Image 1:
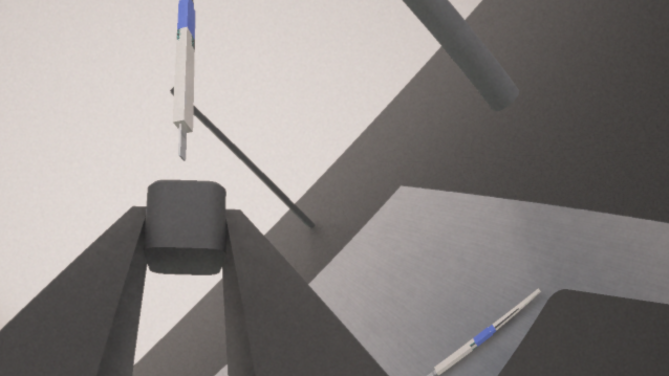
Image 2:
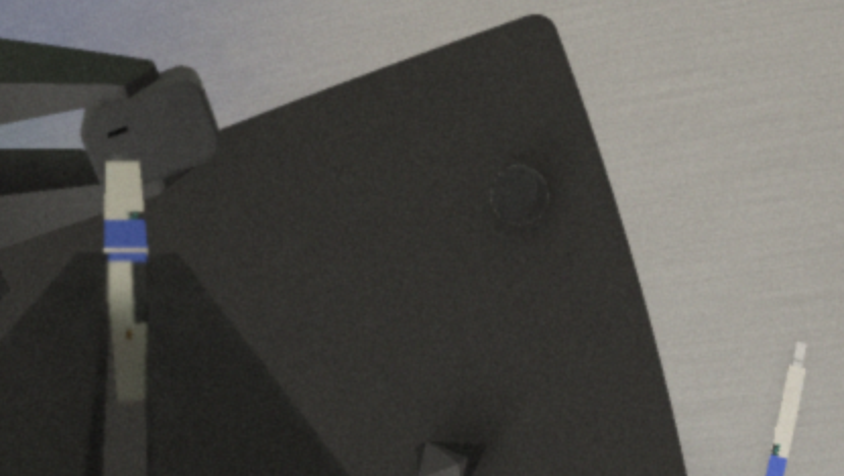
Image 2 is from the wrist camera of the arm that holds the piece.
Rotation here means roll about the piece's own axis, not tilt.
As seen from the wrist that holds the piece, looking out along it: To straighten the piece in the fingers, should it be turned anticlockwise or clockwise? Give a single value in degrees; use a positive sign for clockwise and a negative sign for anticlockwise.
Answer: 0.0

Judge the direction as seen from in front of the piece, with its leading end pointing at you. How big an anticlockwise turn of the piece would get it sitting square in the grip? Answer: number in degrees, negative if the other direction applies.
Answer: 0.0
